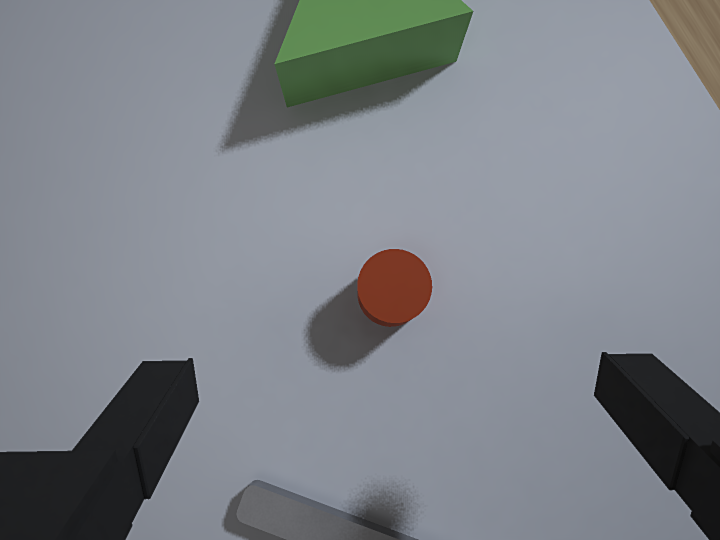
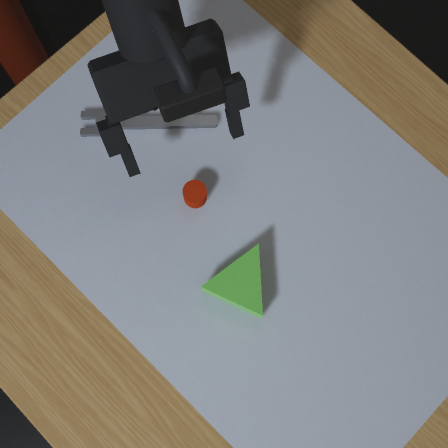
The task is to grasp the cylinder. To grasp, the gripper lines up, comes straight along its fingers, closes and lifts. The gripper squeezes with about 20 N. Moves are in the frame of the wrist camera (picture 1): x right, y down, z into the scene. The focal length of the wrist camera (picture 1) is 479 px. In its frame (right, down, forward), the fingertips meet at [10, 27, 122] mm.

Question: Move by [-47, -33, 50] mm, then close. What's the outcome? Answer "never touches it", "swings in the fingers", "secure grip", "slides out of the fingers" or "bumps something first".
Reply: bumps something first

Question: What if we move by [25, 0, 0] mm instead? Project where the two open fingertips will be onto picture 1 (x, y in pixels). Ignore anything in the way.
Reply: [294, 379] and [694, 373]
